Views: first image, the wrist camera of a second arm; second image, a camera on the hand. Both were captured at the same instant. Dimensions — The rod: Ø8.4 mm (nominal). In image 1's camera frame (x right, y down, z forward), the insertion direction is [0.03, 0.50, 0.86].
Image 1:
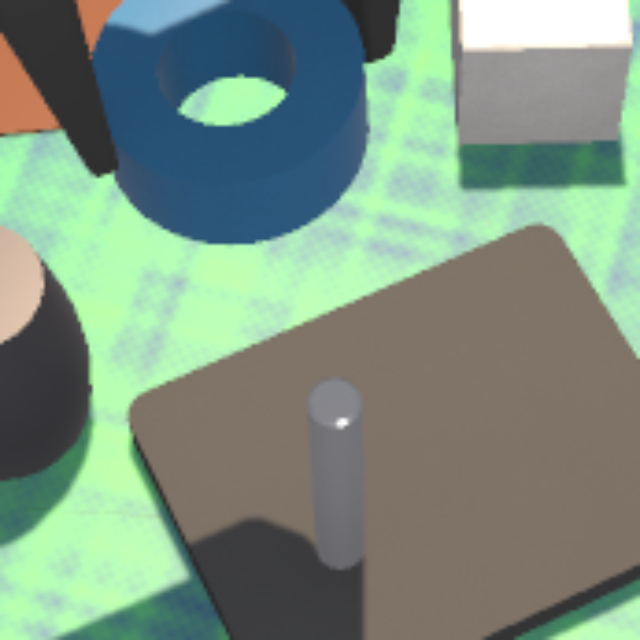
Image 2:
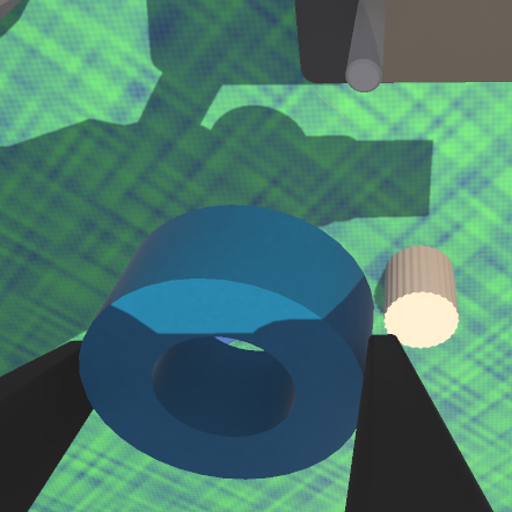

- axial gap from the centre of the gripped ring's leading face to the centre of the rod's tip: 78.3 mm
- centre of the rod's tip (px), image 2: (363, 77)
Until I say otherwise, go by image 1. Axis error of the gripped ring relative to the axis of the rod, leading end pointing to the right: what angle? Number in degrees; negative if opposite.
+2.1
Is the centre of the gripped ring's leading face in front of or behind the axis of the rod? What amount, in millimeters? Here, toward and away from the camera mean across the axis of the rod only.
in front, 3.1 mm
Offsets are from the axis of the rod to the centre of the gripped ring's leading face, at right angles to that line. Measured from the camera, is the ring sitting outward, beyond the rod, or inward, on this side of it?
Inward
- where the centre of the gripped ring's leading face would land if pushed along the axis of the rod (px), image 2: (316, 73)
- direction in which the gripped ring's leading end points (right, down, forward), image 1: [0.06, 0.49, 0.87]
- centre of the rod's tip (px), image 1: (334, 400)
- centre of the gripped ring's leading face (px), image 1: (237, 131)
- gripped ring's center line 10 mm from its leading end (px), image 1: (229, 84)
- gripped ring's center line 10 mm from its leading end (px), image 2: (232, 364)
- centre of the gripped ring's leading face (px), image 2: (251, 305)
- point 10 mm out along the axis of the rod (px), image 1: (333, 369)
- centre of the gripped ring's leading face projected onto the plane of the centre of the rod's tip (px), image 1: (266, 423)
